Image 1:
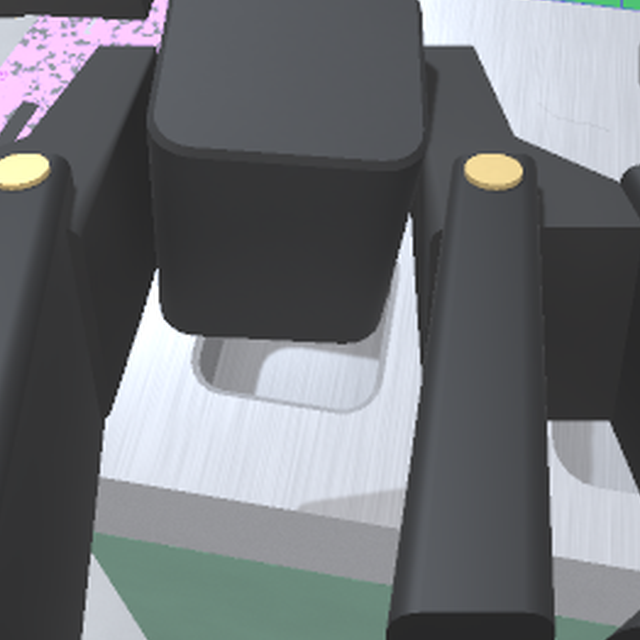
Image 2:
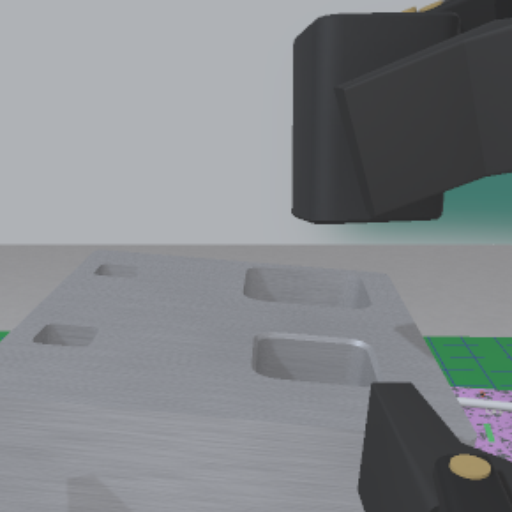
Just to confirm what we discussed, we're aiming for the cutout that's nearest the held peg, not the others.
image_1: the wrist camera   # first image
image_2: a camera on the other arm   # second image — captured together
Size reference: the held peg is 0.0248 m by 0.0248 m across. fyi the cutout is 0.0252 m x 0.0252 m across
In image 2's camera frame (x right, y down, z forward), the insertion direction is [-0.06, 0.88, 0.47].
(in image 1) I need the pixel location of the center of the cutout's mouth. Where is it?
(298, 312)
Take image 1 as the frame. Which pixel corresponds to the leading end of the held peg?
(275, 246)
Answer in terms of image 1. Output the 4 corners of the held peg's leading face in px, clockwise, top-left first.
(186, 160), (374, 173), (376, 343), (161, 331)
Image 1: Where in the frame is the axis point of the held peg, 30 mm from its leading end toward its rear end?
(292, 73)
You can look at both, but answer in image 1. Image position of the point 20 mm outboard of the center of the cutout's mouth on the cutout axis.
(289, 246)
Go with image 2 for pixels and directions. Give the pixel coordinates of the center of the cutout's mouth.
(315, 357)
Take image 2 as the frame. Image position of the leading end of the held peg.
(362, 217)
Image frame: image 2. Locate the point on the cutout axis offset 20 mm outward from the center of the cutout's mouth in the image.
(328, 265)
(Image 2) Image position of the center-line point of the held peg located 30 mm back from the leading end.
(370, 43)
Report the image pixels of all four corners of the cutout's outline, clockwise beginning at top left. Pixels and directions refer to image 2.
(258, 332), (366, 341), (381, 386), (255, 374)
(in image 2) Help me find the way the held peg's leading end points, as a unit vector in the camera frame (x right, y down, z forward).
[0.03, 0.93, 0.36]
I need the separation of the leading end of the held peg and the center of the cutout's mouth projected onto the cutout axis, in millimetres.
29.8 mm
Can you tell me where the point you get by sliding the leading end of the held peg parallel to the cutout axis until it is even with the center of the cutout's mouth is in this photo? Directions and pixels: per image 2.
(339, 358)
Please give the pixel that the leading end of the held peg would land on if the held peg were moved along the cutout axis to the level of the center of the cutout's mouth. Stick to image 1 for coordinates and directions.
(291, 347)
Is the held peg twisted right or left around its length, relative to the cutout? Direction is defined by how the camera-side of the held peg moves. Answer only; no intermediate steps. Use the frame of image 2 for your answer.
Right
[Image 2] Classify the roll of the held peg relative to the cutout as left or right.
Right
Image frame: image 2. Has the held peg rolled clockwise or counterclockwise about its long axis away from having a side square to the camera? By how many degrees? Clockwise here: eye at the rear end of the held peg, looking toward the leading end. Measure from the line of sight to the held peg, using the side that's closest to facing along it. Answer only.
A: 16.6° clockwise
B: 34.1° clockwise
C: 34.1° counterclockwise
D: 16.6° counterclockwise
D
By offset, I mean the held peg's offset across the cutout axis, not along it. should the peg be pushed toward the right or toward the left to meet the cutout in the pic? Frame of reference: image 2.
toward the left
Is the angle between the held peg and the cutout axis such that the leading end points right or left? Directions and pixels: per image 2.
Right
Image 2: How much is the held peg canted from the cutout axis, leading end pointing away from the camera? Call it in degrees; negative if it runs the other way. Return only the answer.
-5.5
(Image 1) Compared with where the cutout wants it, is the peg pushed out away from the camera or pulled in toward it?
Pulled in
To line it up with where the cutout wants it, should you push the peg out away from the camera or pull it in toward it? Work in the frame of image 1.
Push out
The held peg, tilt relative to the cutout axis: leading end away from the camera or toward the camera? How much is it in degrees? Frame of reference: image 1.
Toward, 3.4°
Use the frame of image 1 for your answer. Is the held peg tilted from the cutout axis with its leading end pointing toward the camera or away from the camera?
Toward
